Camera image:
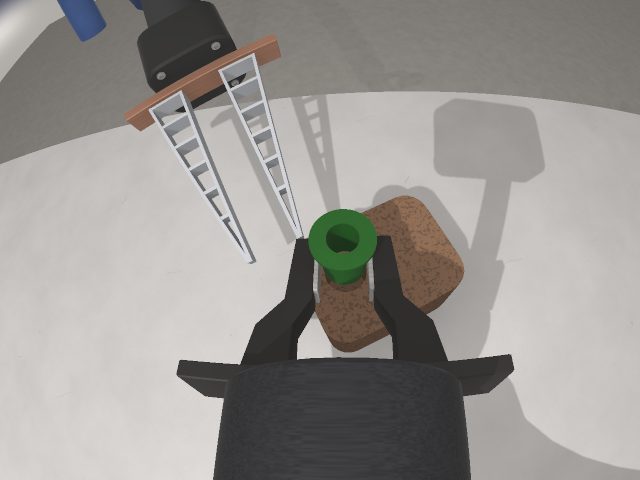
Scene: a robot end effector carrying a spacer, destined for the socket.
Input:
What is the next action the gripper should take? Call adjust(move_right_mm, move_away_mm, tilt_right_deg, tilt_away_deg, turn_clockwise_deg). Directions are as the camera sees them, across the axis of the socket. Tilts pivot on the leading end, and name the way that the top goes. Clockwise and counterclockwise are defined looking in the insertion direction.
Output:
adjust(0.1, -0.1, -1, -1, 0)
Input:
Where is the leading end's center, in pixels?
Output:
(344, 264)
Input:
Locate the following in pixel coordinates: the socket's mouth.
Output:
(345, 271)
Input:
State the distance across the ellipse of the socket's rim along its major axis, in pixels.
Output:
42
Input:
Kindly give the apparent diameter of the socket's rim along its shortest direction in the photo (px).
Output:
39
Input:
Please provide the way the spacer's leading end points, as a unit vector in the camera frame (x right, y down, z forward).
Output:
[0.09, 0.46, 0.88]
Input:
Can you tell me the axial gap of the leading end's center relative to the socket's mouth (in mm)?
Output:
9
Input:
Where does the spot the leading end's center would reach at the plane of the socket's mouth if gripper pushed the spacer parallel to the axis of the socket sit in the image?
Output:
(345, 271)
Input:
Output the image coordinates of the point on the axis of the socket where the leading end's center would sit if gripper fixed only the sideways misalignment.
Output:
(344, 264)
